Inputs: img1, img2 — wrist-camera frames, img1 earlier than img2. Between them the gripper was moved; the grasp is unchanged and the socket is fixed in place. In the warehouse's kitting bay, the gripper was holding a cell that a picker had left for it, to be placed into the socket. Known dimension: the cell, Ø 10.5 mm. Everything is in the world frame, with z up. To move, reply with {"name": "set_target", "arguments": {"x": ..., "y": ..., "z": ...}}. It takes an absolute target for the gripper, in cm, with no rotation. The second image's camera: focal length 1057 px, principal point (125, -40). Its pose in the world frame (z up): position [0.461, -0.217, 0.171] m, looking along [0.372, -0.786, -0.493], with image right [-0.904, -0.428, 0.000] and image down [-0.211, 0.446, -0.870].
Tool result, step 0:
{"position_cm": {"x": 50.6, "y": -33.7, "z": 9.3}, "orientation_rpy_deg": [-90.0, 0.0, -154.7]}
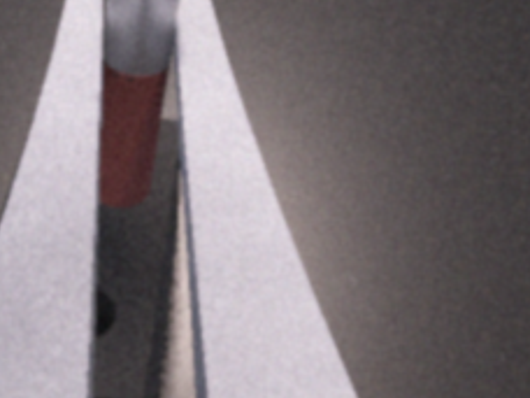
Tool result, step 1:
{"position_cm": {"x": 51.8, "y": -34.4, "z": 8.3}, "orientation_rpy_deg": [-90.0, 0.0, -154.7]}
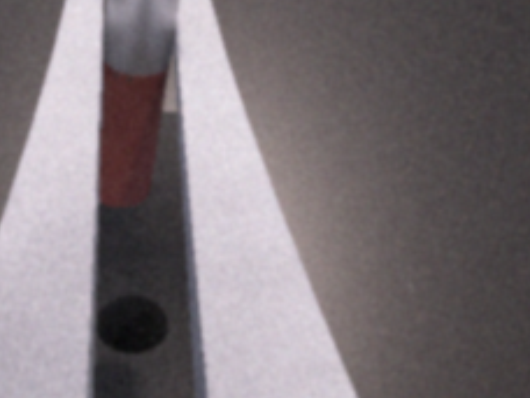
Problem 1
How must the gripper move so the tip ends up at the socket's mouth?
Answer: {"name": "set_target", "arguments": {"x": 51.2, "y": -33.7, "z": 6.1}}

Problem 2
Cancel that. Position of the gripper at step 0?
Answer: {"x": 50.6, "y": -33.7, "z": 9.3}
